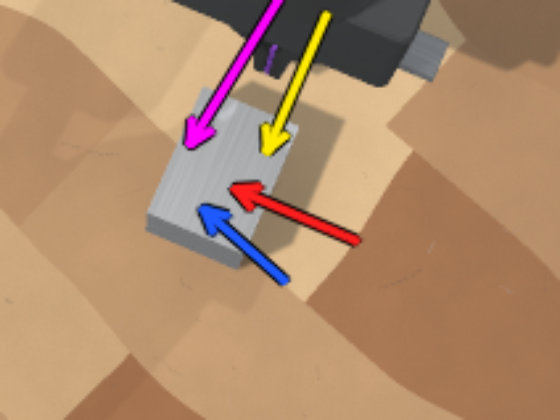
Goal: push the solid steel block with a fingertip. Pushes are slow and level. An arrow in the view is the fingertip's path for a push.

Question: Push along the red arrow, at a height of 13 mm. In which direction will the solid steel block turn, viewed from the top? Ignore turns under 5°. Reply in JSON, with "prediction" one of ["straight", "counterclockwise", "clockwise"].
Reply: {"prediction": "straight"}
